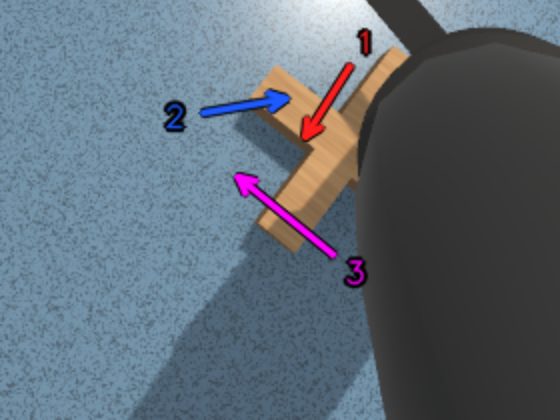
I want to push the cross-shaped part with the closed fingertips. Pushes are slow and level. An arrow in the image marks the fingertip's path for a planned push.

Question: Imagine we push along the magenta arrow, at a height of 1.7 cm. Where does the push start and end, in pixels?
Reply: From (333, 254) to (238, 177)

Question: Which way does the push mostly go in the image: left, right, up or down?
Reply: left

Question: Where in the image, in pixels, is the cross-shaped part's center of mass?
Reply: (340, 147)

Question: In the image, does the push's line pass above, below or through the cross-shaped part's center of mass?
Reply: Below it

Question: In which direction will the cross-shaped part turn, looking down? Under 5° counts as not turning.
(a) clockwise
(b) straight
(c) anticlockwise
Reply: a
